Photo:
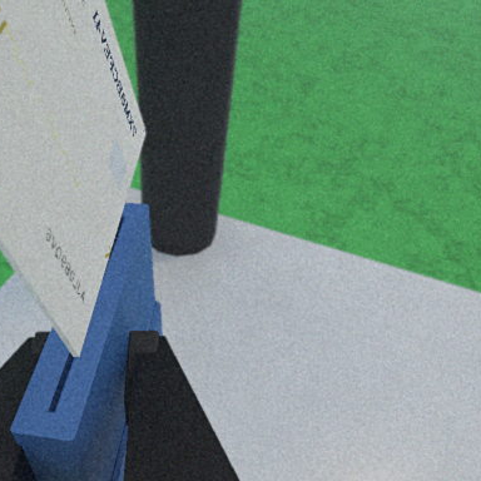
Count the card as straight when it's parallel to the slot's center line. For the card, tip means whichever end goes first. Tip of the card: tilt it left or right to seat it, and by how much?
Left by 12°
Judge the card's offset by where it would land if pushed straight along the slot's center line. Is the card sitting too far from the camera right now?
No
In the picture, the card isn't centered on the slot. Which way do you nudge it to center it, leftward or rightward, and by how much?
Leftward, 7 mm
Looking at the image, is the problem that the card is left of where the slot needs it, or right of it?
It's right of it.
